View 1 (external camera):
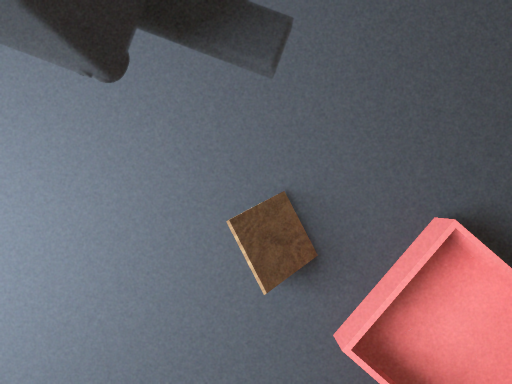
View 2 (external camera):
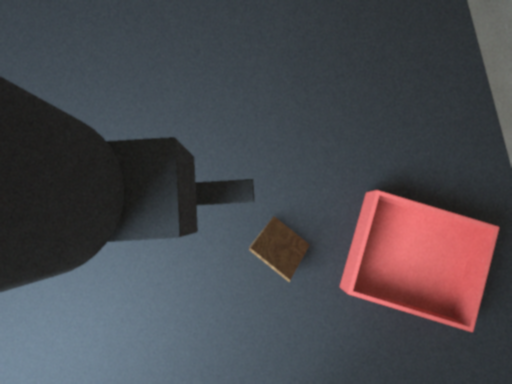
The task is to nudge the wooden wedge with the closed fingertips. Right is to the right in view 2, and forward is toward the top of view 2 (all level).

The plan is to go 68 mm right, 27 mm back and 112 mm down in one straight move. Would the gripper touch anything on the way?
No.
